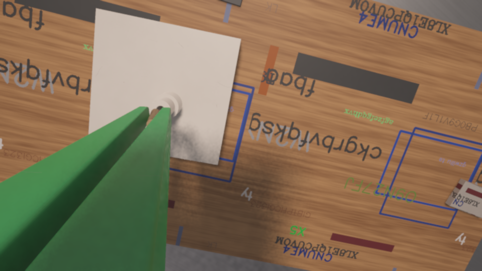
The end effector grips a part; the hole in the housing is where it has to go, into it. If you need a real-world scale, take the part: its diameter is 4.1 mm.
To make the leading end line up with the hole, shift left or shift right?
left
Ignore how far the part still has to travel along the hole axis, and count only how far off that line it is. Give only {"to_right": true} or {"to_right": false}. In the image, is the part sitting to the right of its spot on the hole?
{"to_right": true}
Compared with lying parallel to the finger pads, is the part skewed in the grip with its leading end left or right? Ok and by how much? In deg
left, 13 degrees
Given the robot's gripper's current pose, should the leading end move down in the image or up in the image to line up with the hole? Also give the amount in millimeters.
down, 1.6 mm
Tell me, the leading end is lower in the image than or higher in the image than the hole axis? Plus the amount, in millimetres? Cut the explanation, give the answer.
higher, 1.6 mm
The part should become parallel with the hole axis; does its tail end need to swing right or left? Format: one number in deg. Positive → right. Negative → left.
-13
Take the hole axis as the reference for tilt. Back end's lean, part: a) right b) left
a
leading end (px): [155, 112]
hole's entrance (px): [160, 110]
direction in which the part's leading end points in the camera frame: [-0.26, -0.23, 0.94]
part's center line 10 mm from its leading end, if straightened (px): [148, 117]
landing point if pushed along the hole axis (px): [164, 107]
